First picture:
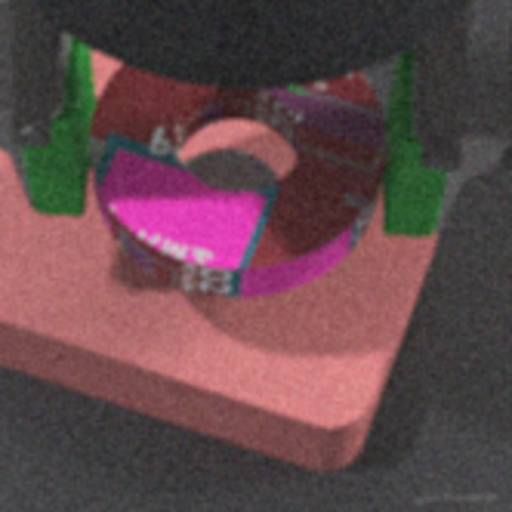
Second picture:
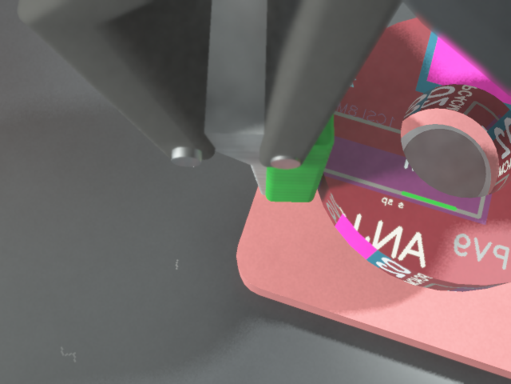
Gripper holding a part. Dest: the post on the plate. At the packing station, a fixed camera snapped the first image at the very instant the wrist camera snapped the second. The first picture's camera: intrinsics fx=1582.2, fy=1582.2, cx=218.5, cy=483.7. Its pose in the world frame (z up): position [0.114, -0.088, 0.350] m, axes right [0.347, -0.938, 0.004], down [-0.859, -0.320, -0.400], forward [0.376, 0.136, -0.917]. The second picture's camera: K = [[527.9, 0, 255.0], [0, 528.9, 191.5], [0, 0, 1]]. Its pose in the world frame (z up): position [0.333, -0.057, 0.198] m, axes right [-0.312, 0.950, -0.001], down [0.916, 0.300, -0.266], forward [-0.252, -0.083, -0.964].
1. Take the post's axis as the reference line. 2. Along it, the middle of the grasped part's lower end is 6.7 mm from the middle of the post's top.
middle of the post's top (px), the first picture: (225, 190)
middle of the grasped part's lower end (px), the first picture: (237, 171)
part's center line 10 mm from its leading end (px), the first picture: (238, 142)
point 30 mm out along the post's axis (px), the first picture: (226, 97)
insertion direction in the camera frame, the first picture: [0.00, 0.40, 0.92]
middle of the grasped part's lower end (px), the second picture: (443, 159)
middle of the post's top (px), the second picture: (443, 168)
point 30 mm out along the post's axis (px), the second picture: (502, 115)
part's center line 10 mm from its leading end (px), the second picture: (459, 141)
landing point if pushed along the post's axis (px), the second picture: (433, 168)
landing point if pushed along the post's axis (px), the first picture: (236, 190)
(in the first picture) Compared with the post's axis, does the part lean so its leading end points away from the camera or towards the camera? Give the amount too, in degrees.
away, 1 degree
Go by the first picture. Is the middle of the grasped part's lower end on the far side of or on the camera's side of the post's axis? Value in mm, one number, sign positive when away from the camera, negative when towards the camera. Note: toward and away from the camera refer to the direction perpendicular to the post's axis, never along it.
0.0
